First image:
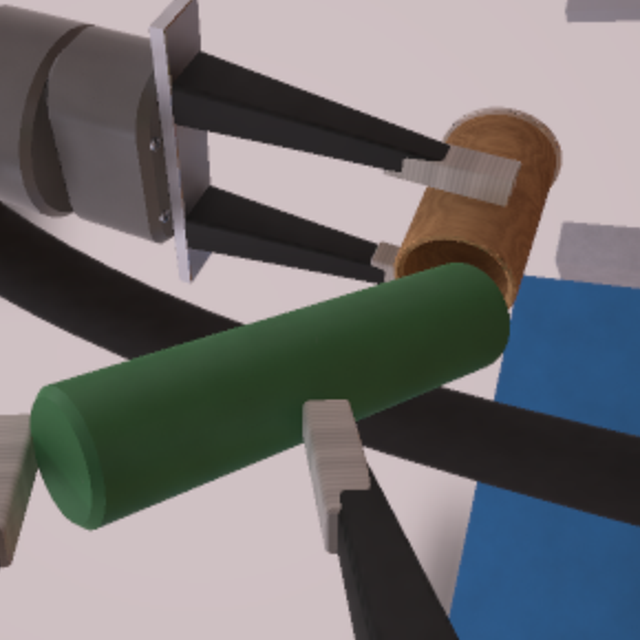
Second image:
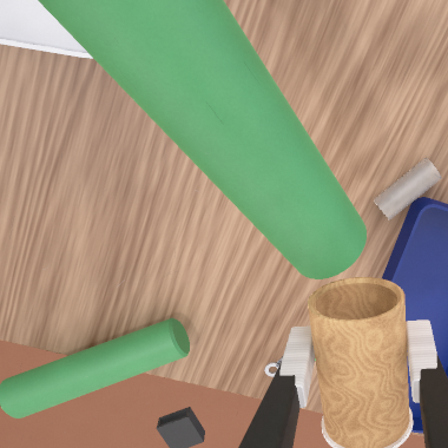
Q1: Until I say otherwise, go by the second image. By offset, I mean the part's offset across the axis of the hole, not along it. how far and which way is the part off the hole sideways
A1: 7.8 mm left
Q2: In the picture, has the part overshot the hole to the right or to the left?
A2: It has overshot to the left.
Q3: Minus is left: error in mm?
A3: -7.8 mm
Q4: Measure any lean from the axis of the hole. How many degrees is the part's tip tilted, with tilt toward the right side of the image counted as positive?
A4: 21°
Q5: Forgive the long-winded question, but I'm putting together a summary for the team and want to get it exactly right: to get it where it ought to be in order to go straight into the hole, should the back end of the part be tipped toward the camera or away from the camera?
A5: Away
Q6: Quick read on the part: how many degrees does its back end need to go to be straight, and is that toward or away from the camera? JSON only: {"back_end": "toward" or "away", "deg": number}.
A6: {"back_end": "away", "deg": 30}
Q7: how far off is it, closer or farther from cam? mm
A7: farther, 8.3 mm
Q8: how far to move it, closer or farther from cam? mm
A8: closer, 8.3 mm
